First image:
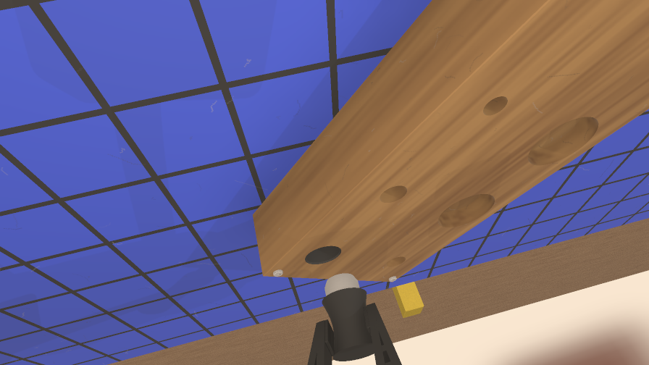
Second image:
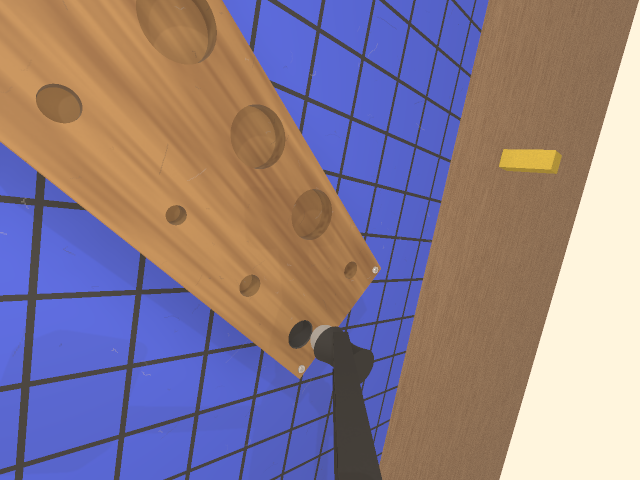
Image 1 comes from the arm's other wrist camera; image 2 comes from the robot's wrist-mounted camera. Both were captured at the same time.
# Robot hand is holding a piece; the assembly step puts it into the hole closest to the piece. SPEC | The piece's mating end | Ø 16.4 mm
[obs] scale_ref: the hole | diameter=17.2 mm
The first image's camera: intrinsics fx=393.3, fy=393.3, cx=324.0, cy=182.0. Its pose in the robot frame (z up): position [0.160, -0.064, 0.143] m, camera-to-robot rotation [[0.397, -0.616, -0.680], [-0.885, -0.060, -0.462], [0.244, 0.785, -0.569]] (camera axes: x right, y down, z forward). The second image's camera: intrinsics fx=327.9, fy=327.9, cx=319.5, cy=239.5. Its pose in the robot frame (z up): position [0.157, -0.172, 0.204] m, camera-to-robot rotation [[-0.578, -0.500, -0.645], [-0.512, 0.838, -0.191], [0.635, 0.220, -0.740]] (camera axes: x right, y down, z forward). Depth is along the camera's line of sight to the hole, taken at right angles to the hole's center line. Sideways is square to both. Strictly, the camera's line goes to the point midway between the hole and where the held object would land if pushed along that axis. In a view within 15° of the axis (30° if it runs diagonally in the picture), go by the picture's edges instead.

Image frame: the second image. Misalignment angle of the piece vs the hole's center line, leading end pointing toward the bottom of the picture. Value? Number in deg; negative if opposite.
-4

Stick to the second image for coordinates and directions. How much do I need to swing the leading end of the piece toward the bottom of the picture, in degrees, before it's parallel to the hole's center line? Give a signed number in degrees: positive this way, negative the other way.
4

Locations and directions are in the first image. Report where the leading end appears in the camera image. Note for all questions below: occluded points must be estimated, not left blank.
[340, 280]

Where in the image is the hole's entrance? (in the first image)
[323, 255]

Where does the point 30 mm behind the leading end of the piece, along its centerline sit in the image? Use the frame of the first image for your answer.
[354, 343]

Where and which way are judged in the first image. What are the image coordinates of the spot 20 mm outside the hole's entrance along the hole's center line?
[333, 293]

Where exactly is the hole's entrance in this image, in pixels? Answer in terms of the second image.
[300, 334]

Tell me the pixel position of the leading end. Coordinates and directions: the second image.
[319, 335]

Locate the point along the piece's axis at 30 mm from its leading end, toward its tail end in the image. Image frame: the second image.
[353, 364]

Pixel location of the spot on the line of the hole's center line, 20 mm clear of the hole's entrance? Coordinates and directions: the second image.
[321, 349]

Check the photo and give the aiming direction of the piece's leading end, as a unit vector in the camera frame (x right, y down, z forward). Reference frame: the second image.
[-0.58, -0.27, 0.77]

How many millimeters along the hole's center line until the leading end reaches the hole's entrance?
13.2 mm

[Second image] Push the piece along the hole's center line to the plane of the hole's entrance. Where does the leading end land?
[306, 326]

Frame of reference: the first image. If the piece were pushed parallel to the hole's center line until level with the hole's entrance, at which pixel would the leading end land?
[333, 255]
